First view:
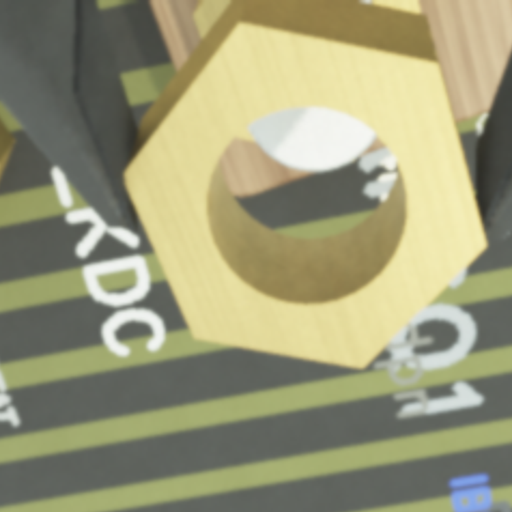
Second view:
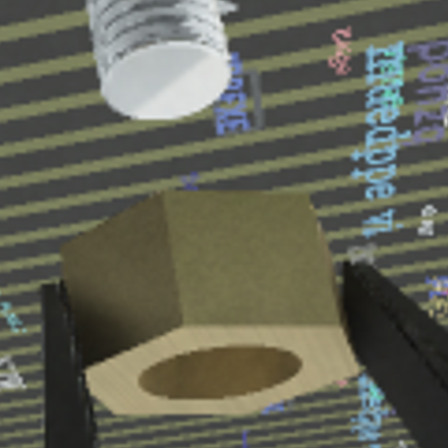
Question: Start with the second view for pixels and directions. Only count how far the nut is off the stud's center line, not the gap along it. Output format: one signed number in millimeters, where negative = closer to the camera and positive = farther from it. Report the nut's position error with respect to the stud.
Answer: -1
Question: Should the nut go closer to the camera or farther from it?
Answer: Farther
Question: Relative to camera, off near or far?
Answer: Near
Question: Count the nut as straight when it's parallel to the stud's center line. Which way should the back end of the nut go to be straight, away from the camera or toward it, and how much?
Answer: Toward the camera, 3.9 degrees.
